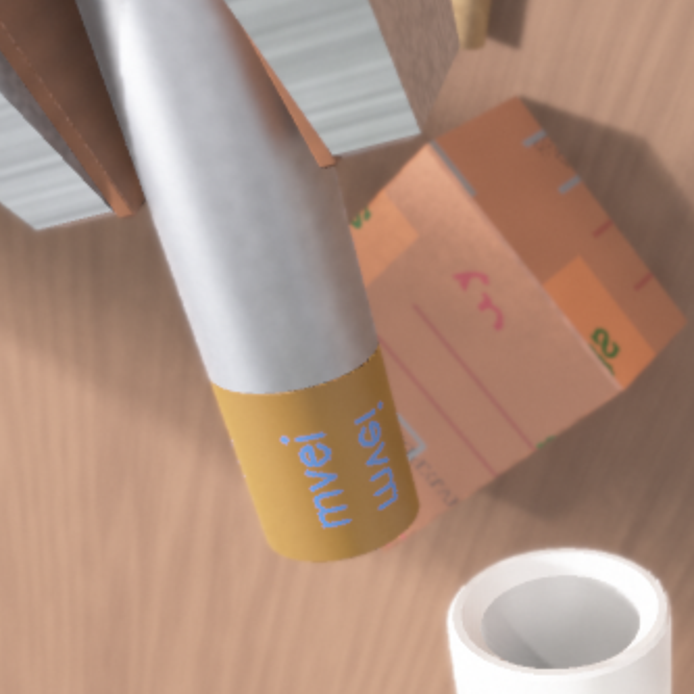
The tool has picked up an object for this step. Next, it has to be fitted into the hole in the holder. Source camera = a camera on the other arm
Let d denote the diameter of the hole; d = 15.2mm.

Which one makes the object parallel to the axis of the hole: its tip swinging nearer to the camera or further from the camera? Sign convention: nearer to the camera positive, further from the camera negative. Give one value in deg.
0
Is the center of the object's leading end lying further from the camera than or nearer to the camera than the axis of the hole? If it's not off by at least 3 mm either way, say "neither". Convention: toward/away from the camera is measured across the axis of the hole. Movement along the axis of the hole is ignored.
further
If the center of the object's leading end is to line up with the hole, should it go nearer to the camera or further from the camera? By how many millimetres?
10 mm nearer
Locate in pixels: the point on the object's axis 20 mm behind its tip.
[284, 323]
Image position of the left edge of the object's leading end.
[267, 535]
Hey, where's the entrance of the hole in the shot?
[560, 607]
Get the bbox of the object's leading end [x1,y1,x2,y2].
[266, 480, 420, 565]
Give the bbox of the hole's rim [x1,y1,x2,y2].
[479, 562, 640, 657]
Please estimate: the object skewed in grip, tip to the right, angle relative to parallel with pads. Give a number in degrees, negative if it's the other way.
-11
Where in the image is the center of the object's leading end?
[344, 520]
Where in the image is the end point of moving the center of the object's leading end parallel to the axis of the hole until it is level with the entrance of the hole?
[354, 574]
